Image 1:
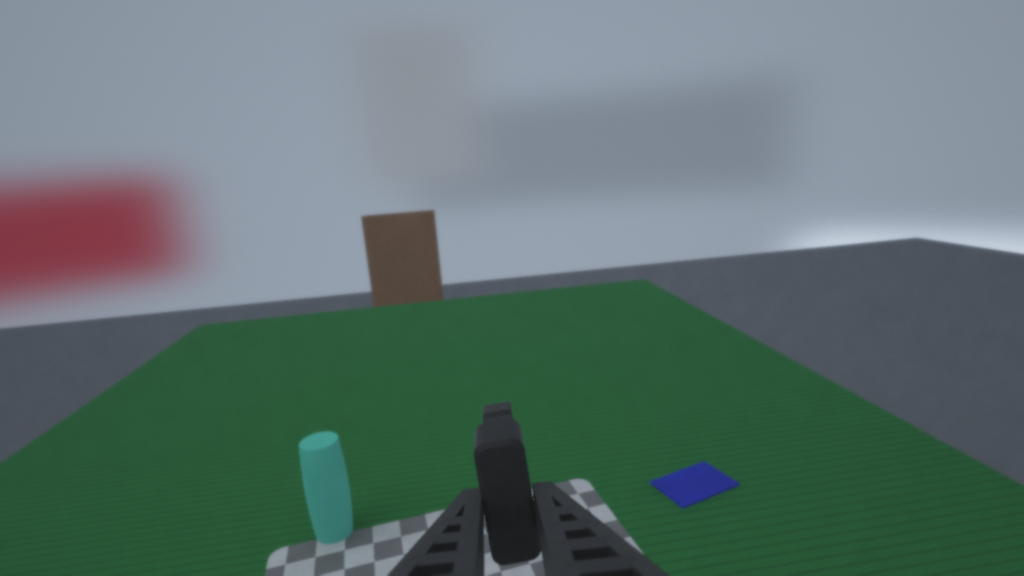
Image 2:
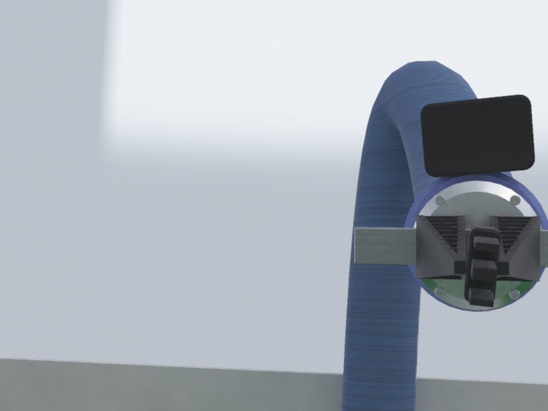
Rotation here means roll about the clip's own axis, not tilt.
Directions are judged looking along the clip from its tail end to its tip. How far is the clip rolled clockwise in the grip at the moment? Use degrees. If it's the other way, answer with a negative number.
-5
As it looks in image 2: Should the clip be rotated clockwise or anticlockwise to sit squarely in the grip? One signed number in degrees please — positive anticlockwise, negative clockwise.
5
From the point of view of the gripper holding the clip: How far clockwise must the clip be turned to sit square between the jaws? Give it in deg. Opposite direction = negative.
5
